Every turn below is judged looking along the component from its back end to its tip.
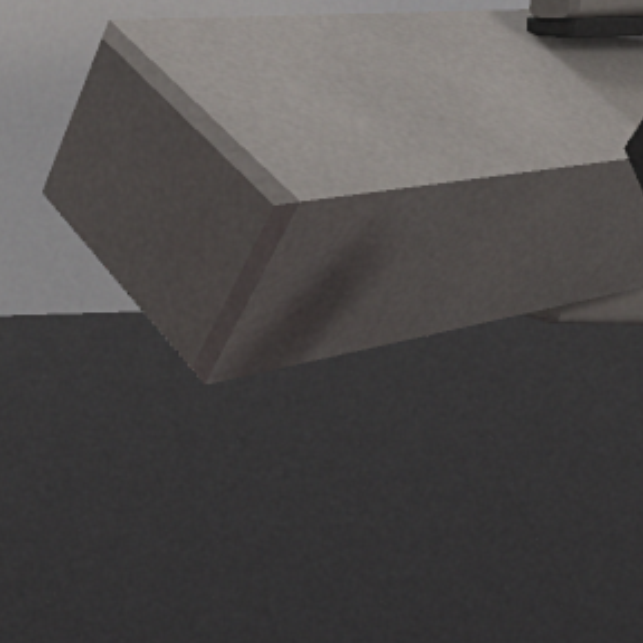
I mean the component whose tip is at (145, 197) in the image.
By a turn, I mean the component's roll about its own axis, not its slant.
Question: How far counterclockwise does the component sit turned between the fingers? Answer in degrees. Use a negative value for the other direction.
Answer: +29.2
